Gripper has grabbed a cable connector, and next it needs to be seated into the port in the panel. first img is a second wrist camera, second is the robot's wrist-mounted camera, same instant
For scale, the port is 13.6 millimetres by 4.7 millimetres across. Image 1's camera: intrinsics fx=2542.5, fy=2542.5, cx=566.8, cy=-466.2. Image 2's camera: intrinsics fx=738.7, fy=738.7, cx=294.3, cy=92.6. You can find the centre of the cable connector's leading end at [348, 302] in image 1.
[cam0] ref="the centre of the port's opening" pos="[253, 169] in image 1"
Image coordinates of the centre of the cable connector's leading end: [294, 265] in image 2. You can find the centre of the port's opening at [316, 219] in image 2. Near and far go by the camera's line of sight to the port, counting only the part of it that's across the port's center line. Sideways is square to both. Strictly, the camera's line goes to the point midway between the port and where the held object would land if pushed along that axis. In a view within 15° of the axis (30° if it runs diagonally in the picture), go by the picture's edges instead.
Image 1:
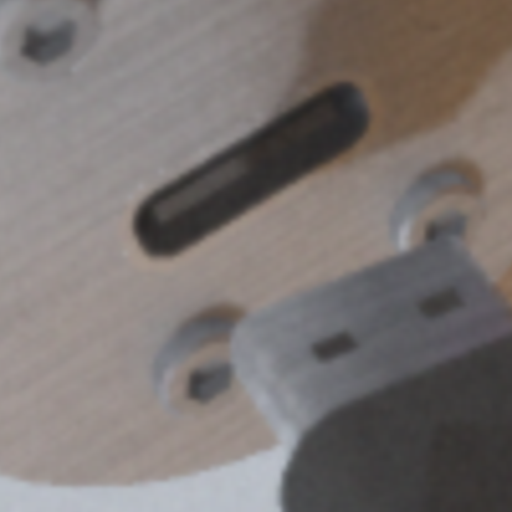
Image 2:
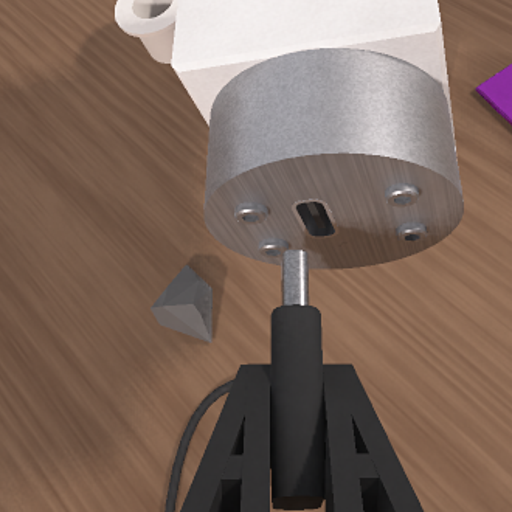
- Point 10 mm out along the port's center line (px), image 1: [338, 284]
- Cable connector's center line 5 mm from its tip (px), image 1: [394, 364]
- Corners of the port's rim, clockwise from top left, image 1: [121, 209], [354, 69], [378, 131], [151, 271]
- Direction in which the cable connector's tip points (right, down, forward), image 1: [-0.51, -0.37, 0.78]
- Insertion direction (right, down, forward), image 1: [-0.51, -0.37, 0.78]
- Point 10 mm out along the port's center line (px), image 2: [317, 275]
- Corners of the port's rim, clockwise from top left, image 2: [293, 203], [321, 200], [336, 234], [311, 237]
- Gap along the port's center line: 7.5 mm
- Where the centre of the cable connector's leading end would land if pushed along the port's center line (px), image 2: [293, 223]
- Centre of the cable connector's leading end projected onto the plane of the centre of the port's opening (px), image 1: [285, 216]
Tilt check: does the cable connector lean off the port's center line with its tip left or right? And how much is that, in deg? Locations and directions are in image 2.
0°
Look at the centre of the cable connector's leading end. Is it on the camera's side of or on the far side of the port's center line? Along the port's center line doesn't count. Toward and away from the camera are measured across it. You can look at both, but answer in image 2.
Far side
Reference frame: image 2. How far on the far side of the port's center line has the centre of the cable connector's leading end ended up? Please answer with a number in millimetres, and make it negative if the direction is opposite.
1.4
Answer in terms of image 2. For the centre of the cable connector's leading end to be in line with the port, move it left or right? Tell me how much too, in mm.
Right, 3.8 mm
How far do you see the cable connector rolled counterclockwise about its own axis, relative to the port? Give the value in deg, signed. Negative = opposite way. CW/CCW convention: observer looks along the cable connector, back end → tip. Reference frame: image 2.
-15
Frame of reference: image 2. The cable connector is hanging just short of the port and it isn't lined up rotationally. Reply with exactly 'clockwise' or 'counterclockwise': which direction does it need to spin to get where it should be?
counterclockwise
